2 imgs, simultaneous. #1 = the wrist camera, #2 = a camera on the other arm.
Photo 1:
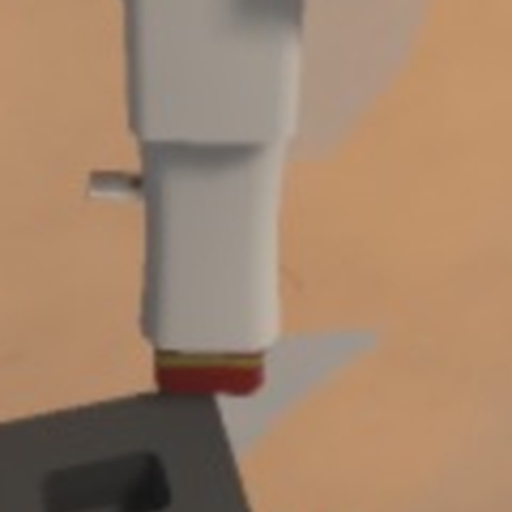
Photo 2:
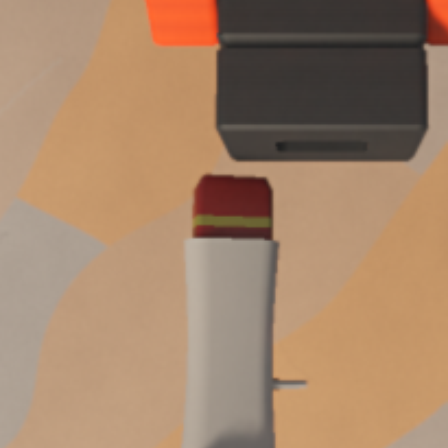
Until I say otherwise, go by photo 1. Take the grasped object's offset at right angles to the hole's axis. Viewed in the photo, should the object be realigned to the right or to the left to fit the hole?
Left
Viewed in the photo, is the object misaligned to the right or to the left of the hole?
Right
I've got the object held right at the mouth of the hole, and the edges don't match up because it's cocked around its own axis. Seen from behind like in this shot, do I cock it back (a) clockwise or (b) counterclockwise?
b
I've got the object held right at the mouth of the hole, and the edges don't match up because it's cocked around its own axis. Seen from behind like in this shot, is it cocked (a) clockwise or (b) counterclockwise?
a
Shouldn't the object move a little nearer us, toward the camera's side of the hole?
Yes
